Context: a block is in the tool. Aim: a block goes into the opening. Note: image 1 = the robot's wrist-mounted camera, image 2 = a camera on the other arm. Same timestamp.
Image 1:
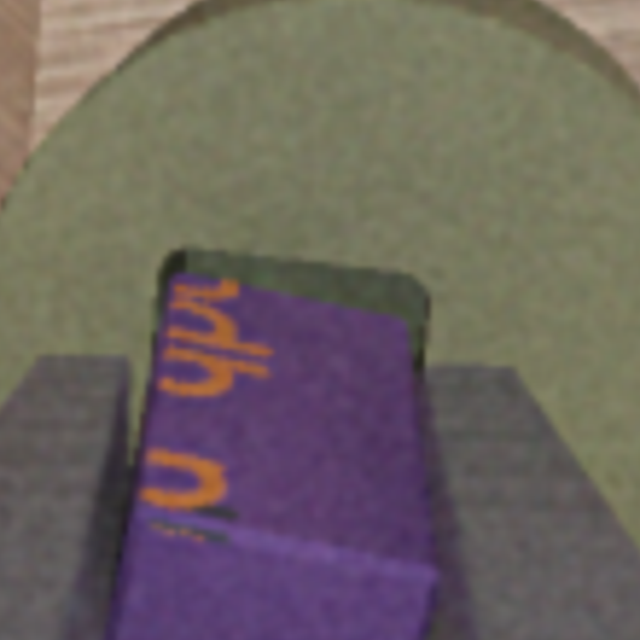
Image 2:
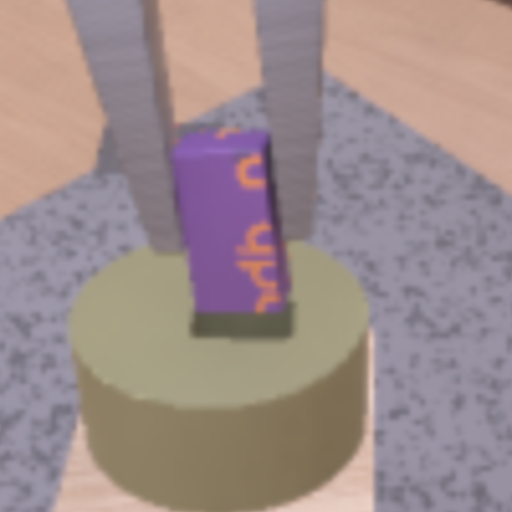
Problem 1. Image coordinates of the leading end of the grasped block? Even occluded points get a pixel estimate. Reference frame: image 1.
(275, 357)

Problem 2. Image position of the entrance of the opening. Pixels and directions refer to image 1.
(287, 348)

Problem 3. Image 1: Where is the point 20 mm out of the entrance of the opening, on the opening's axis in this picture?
(264, 436)

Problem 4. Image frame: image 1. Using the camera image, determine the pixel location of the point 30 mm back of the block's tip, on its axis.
(270, 567)

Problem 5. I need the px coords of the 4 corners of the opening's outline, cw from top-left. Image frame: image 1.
(160, 243), (433, 275), (414, 452), (145, 418)

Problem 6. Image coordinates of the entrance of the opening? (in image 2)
(242, 318)

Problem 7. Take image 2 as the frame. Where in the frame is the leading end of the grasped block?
(244, 301)

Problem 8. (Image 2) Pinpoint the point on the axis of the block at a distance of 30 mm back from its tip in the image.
(226, 170)

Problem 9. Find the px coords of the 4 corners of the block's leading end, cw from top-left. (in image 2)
(210, 290), (289, 290), (279, 313), (199, 313)

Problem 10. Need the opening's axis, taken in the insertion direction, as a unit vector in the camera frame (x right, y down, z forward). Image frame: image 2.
[0.02, 0.81, 0.58]

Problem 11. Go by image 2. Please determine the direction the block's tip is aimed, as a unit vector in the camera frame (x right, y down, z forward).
[0.10, 0.88, 0.47]

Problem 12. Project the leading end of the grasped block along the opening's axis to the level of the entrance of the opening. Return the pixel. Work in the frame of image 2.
(245, 320)

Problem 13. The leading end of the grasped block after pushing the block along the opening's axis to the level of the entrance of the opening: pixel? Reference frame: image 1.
(281, 338)

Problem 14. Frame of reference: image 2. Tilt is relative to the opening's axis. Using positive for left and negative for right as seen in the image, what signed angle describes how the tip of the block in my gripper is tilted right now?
-4.3°

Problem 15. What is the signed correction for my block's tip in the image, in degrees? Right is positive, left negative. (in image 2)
-4.3°

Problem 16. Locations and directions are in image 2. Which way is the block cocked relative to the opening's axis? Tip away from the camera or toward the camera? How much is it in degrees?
toward, 7.6°

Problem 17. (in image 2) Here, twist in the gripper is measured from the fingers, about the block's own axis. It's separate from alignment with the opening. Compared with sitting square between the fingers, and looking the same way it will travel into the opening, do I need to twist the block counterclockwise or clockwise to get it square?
counterclockwise

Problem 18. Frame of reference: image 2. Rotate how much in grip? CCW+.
+11.3°

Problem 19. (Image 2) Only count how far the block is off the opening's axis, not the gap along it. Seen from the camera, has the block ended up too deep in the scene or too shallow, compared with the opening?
Too shallow

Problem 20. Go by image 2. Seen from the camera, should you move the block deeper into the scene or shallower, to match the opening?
Deeper

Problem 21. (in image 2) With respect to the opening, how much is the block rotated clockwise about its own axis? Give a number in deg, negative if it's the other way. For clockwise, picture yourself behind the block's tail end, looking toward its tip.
7.6
